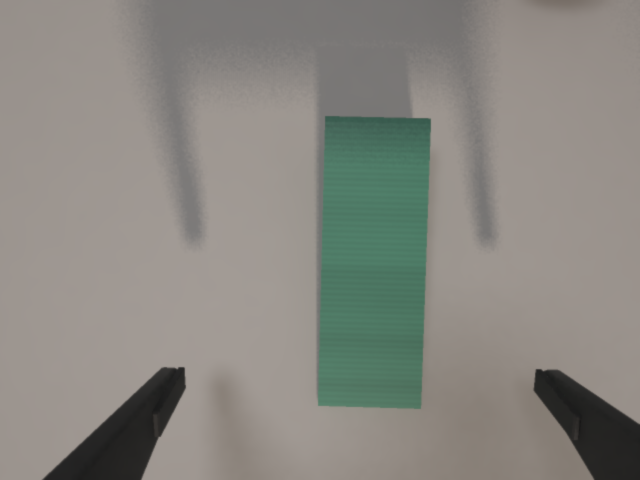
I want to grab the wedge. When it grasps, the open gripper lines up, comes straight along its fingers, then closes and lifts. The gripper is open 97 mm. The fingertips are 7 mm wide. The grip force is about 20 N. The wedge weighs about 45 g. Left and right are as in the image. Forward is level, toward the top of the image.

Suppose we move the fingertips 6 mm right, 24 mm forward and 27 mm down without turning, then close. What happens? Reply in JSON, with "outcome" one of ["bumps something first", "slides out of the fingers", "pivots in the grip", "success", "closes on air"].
{"outcome": "success"}
